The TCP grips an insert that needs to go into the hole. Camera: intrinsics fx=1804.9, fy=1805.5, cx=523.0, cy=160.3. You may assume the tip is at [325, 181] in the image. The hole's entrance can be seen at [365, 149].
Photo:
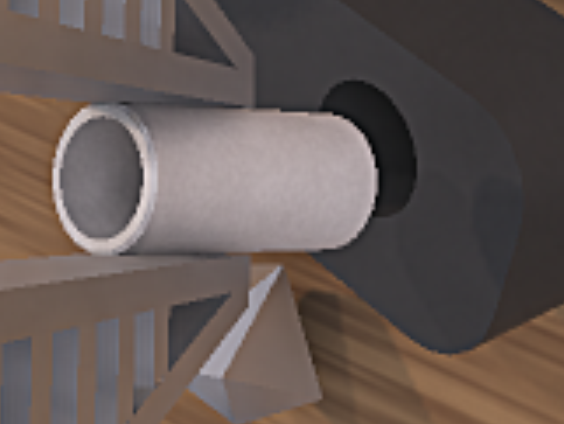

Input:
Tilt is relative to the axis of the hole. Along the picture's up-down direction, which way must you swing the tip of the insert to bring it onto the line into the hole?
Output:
Upward
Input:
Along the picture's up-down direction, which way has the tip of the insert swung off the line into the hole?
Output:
Downward
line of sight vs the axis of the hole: 50°
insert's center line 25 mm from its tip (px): [141, 178]
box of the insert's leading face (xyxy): [276, 114, 376, 249]
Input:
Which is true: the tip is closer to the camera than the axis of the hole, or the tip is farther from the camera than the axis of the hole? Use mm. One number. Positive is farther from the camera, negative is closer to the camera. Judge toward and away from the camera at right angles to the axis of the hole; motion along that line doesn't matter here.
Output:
-6
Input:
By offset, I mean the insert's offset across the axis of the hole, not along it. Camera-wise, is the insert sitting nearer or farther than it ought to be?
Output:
nearer
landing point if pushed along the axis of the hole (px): [404, 152]
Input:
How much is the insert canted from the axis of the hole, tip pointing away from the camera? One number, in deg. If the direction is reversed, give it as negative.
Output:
11
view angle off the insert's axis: 42°
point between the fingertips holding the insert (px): [187, 179]
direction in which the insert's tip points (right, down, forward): [0.59, 0.02, 0.81]
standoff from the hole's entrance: 12 mm
